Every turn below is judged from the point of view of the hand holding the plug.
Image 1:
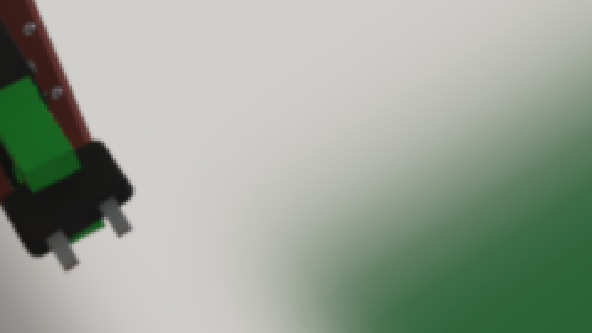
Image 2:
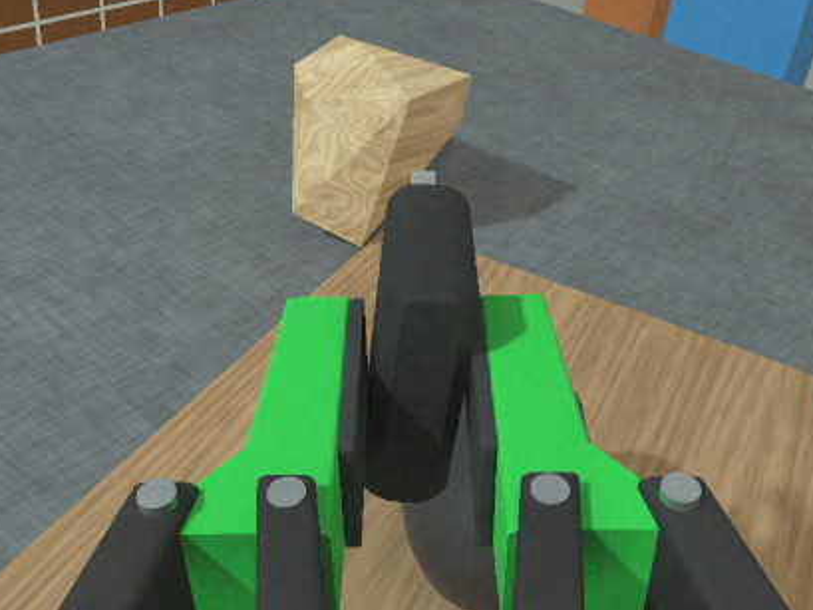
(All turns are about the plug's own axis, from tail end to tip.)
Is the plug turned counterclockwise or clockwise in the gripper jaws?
clockwise
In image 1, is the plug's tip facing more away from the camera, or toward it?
toward
